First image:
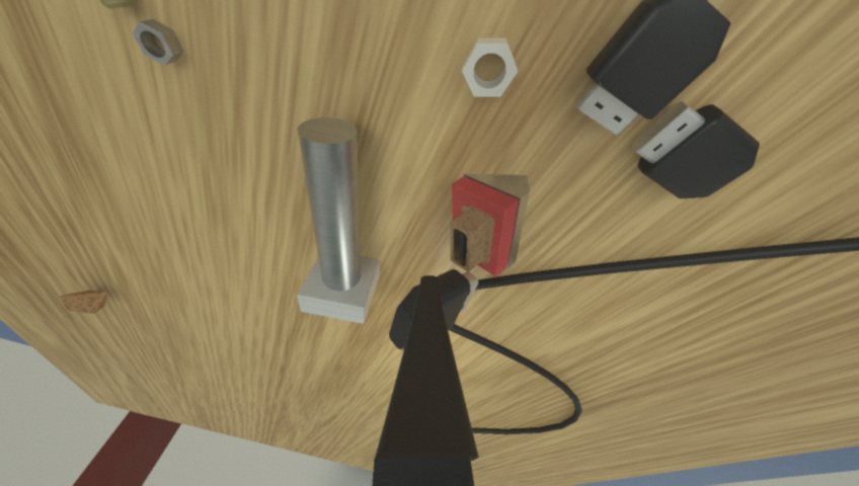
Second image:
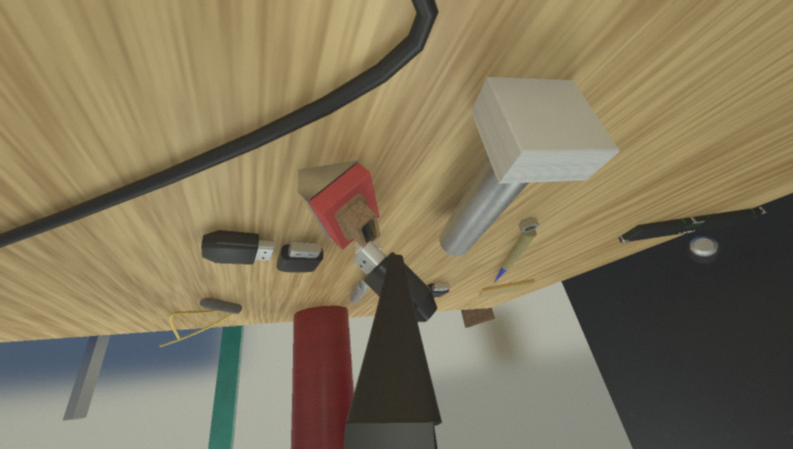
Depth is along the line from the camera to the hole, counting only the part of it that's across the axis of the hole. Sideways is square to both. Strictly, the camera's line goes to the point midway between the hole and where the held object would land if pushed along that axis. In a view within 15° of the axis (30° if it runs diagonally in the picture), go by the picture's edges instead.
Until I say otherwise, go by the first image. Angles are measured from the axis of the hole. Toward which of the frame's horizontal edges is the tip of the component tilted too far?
Toward the bottom edge

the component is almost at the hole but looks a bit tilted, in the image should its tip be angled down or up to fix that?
its tip should be angled up.

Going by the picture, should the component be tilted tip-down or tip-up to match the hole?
tip-up

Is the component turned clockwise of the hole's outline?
Yes.

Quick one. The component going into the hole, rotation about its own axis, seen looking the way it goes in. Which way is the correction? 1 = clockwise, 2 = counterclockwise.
2

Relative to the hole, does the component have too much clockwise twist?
Yes.

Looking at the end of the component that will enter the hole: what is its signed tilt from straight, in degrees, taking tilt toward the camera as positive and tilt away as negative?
-15.9°

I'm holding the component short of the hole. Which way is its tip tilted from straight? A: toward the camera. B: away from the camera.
B

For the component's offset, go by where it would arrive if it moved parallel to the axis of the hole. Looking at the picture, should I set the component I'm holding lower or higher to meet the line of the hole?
higher

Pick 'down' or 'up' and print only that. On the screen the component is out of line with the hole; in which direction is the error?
down
